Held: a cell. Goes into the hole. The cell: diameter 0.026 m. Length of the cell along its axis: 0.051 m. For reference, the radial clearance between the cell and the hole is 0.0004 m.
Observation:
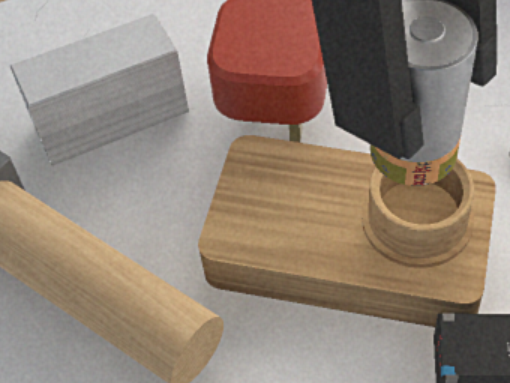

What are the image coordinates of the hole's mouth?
(421, 185)
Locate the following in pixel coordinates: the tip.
(413, 150)
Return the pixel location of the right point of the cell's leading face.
(457, 155)
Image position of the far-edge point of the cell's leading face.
(417, 117)
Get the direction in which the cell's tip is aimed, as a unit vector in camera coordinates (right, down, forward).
[0.00, 0.60, 0.80]
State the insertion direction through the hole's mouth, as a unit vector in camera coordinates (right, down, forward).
[0.00, 0.60, 0.80]
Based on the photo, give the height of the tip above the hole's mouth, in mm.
22
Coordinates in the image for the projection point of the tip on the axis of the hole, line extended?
(427, 143)
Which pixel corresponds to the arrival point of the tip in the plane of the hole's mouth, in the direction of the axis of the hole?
(408, 193)
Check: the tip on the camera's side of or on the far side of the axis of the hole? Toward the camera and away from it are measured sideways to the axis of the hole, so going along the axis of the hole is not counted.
camera's side
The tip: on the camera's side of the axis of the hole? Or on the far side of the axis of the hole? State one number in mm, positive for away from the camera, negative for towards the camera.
-3
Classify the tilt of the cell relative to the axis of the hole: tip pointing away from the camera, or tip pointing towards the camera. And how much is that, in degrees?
0.0 degrees
